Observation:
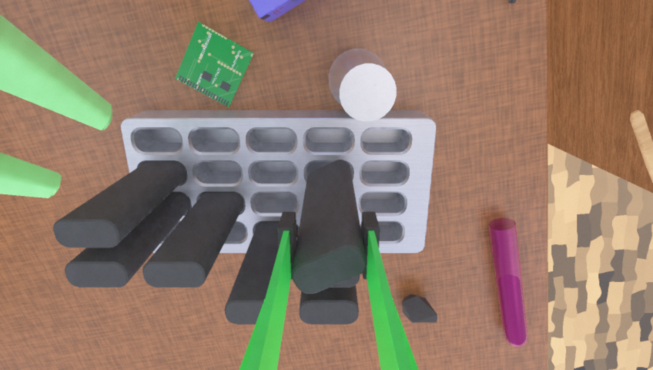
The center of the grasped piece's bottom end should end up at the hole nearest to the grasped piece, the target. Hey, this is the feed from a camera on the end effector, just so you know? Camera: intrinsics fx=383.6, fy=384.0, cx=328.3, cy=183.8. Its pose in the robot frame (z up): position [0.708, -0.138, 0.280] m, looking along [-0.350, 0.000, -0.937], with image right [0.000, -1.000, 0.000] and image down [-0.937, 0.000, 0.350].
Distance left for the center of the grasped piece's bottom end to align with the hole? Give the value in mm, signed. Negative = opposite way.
0
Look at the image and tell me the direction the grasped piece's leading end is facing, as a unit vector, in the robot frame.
[0.00, 0.00, -1.00]
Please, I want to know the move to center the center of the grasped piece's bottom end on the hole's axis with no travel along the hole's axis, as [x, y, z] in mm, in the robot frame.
[0.4, 0.0, 0.0]
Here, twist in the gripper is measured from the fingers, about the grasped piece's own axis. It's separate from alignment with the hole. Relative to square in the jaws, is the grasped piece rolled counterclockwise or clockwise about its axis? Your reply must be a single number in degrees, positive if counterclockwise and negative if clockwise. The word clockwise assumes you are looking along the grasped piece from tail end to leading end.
26
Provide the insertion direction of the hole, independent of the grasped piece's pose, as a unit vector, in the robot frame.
[0.00, 0.00, -1.00]
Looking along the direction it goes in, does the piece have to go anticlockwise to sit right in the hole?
No
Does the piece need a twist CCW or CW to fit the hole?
It needs a 26° twist CW.
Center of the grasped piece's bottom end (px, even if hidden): (328, 175)
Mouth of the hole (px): (328, 173)
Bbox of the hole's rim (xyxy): [305, 162, 351, 184]
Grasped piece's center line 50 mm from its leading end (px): (328, 204)
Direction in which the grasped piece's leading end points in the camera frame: [0.00, -0.35, 0.94]
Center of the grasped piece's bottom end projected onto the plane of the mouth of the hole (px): (328, 174)
